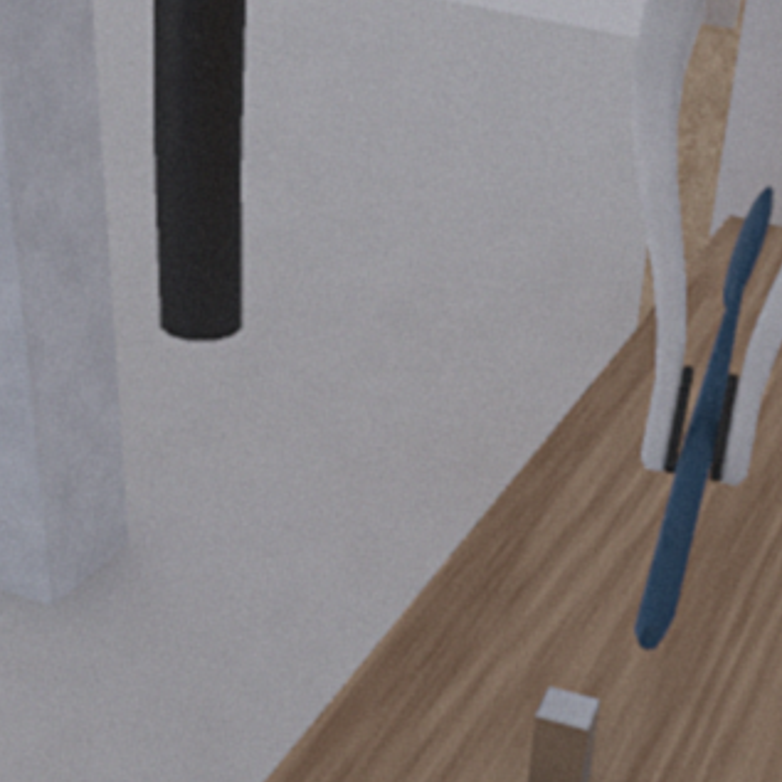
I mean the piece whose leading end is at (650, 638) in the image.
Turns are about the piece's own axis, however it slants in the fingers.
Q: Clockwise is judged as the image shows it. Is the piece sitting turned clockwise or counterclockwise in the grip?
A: Clockwise
